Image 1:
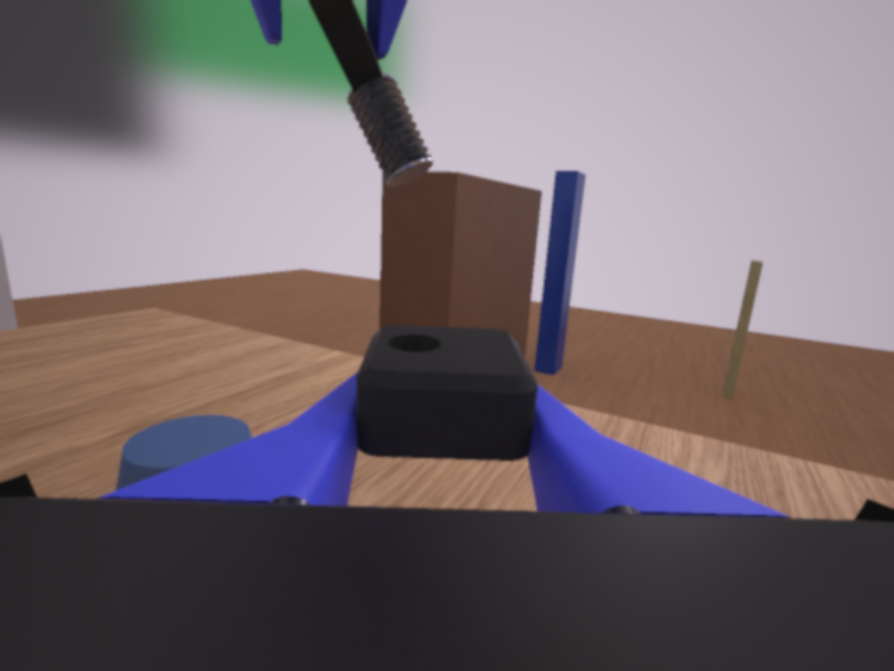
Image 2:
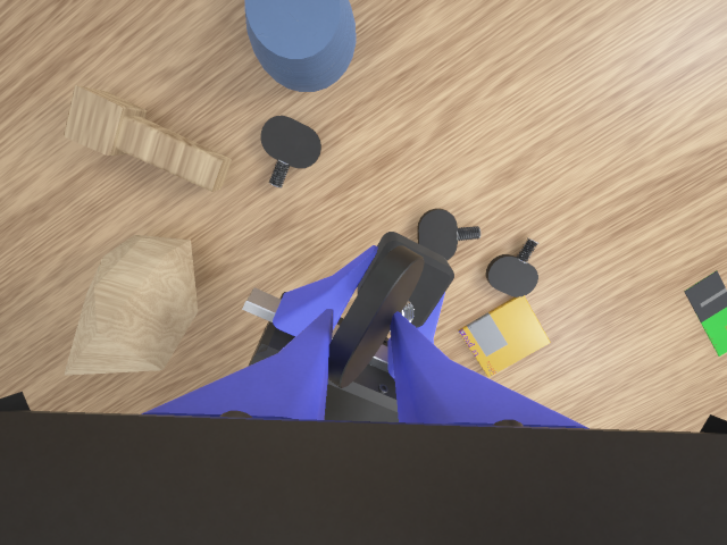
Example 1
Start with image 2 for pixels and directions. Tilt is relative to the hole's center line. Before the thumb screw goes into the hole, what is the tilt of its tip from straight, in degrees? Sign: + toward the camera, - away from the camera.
-29°
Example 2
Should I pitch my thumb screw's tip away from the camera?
No.
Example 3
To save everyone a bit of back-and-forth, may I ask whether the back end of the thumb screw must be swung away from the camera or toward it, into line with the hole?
Away
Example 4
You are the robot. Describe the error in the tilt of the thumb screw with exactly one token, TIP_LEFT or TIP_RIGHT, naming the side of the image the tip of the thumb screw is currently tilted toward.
TIP_RIGHT
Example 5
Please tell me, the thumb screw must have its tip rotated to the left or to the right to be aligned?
To the left.
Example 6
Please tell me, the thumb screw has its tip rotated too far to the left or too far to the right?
Too far to the right.
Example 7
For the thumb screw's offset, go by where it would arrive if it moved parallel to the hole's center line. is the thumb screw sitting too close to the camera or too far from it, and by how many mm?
too close to the camera, 2.1 mm
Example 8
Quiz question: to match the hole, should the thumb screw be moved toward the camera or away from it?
Away from it
